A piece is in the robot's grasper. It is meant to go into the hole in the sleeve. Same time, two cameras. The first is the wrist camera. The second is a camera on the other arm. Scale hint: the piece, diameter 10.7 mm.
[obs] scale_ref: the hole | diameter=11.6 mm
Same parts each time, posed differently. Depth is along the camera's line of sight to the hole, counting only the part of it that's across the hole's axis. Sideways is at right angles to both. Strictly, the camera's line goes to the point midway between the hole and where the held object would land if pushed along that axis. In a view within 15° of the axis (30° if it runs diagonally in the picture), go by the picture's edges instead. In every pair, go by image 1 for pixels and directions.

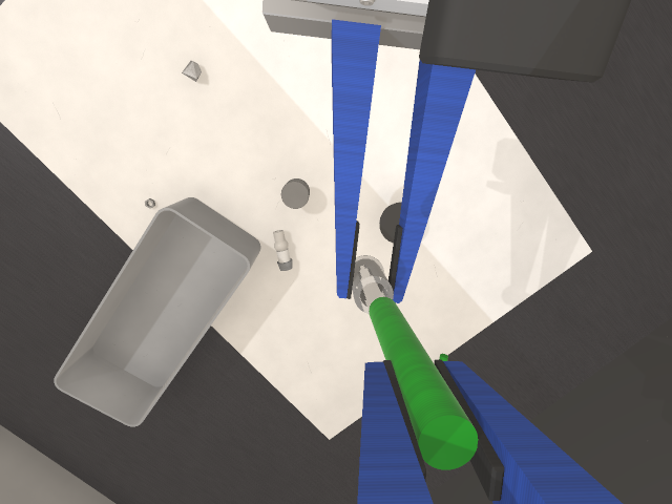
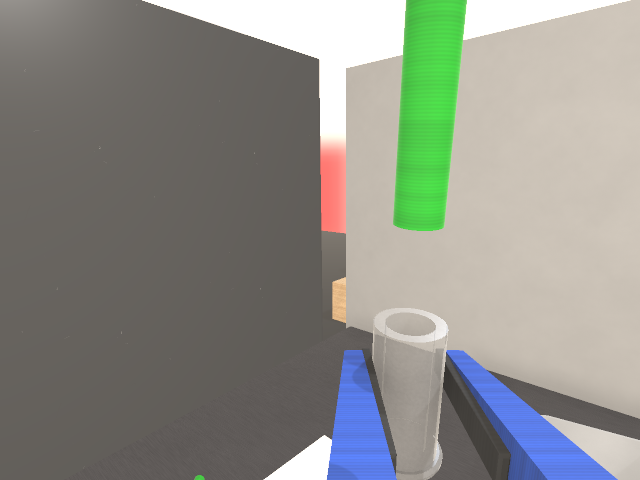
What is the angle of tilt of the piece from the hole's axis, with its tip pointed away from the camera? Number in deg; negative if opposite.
+2
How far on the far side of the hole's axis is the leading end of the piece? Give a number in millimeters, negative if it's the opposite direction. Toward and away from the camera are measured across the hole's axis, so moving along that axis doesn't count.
-1.6
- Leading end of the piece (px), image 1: [383, 310]
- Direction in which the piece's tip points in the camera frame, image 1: [-0.03, -0.16, 0.99]

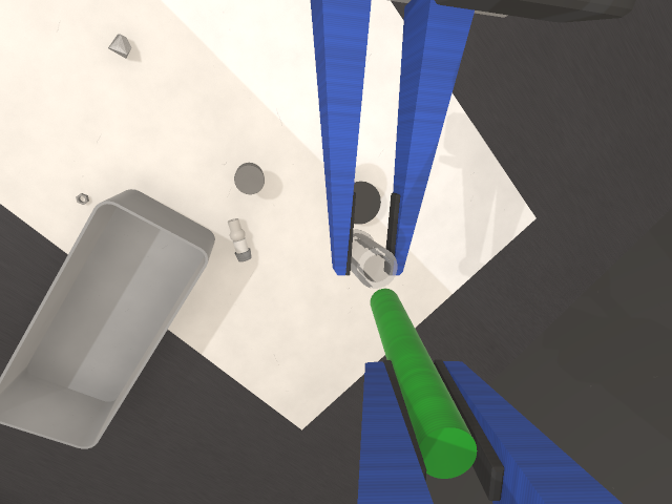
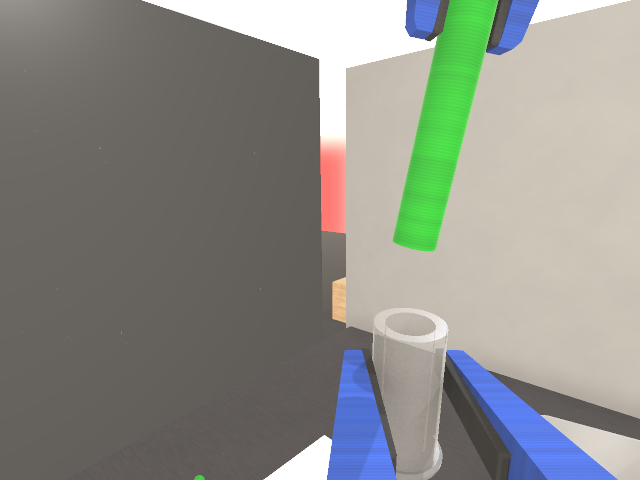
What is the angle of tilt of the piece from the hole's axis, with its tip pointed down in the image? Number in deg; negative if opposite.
-1
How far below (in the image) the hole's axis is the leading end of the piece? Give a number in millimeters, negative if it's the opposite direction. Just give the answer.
+8.1
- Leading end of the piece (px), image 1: [384, 302]
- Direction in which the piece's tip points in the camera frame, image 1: [-0.03, -0.23, 0.97]

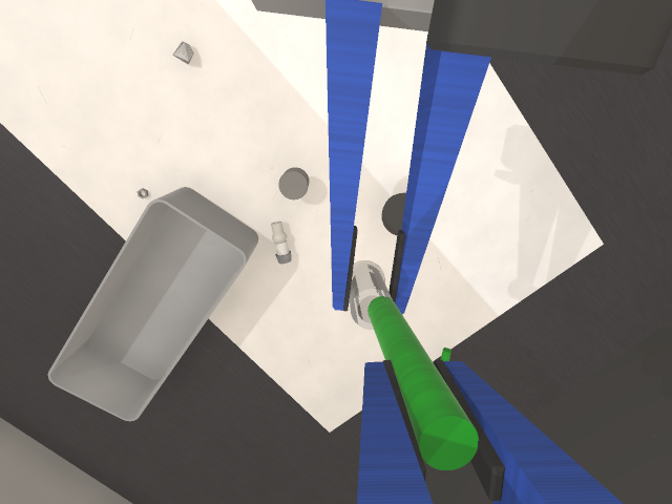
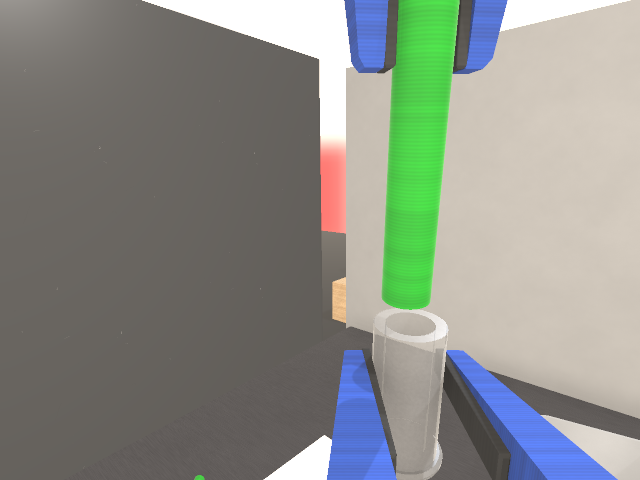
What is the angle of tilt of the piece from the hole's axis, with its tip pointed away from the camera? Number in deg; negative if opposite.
+4
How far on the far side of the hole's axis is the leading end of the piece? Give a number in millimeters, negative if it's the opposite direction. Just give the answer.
-2.0
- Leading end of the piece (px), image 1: [382, 310]
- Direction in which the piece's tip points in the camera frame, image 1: [-0.04, -0.17, 0.99]

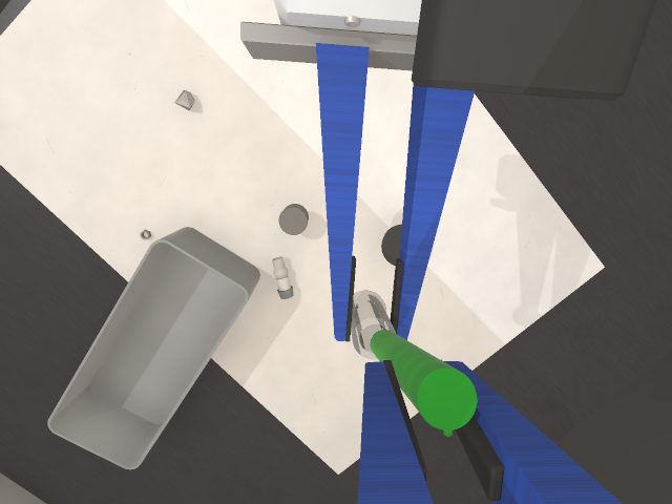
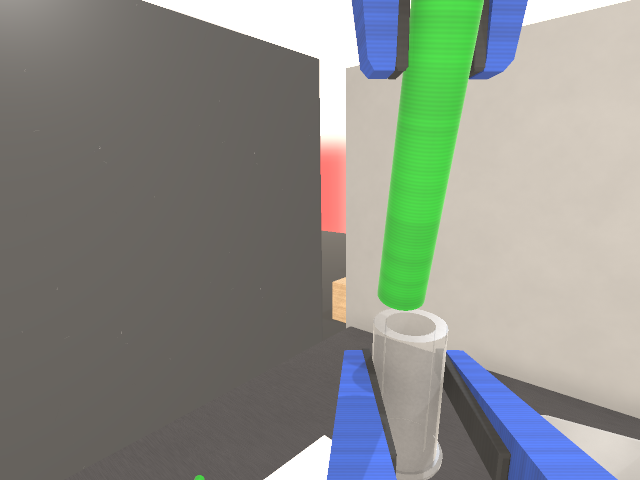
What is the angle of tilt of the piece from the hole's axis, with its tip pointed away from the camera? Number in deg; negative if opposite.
+14
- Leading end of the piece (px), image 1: [384, 344]
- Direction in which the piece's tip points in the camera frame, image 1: [-0.02, 0.11, 0.99]

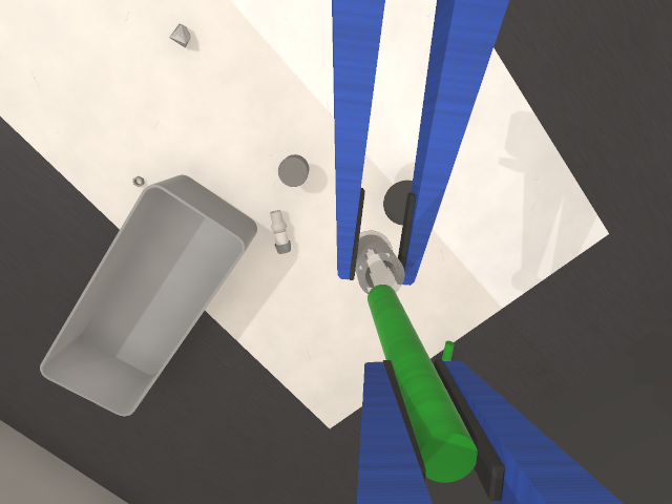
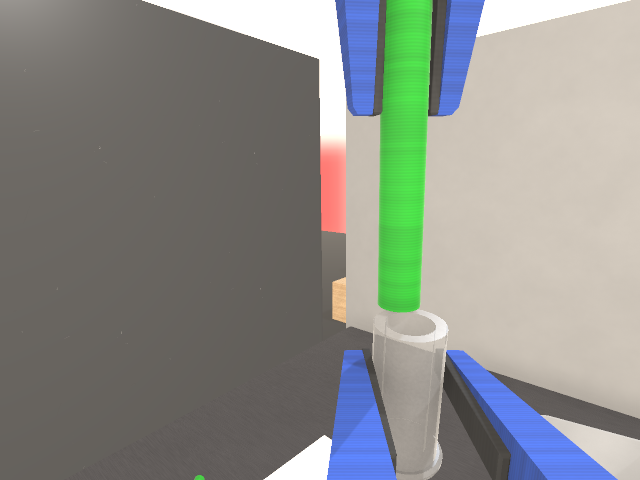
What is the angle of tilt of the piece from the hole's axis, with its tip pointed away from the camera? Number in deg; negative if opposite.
-2
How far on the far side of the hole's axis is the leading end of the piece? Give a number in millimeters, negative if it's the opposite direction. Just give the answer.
+7.6
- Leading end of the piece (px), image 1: [381, 298]
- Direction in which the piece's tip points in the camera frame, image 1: [-0.04, -0.27, 0.96]

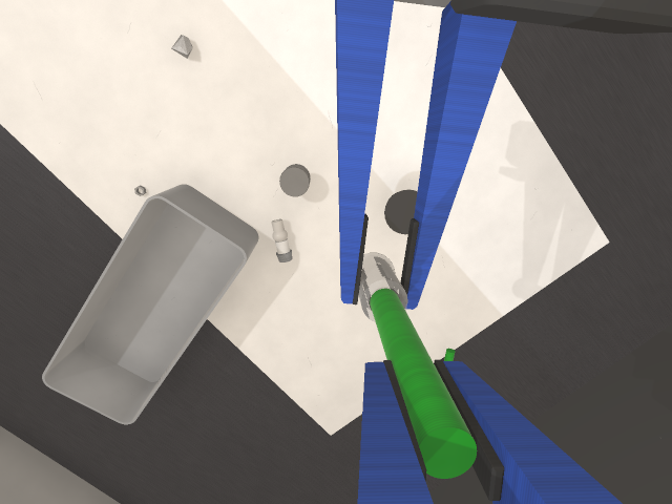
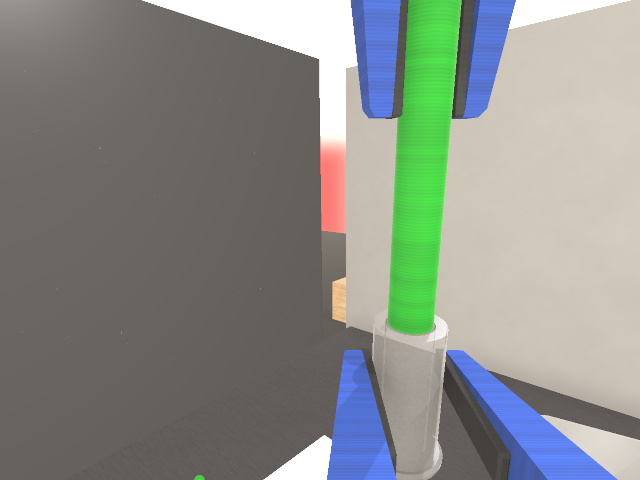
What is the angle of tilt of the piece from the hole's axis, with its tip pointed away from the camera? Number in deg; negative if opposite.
0
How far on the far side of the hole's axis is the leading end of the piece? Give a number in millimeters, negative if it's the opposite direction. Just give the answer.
0.0
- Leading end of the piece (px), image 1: [384, 302]
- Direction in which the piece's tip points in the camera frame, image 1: [-0.03, -0.23, 0.97]
